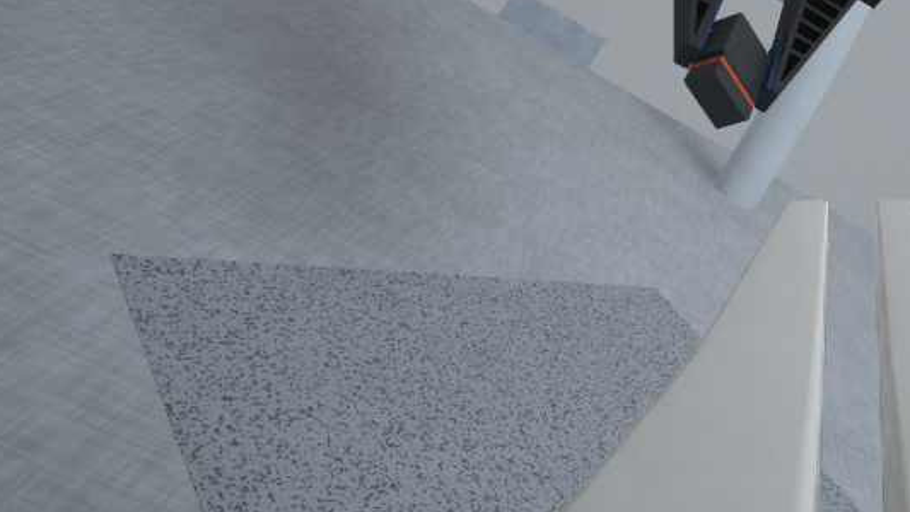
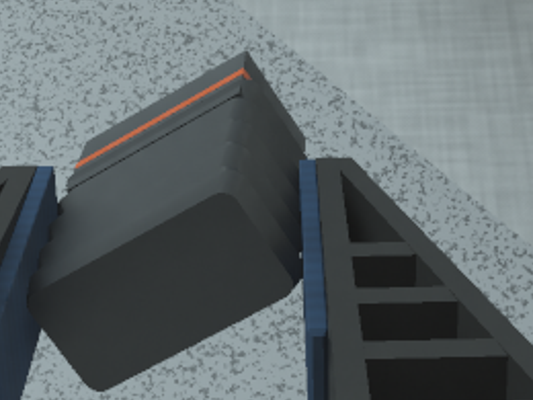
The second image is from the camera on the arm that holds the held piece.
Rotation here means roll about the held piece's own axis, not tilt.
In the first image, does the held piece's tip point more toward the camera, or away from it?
toward
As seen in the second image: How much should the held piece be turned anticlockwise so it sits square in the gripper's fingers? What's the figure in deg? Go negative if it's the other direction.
-30
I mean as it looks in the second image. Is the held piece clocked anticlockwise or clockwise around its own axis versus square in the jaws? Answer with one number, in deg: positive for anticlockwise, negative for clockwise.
+30
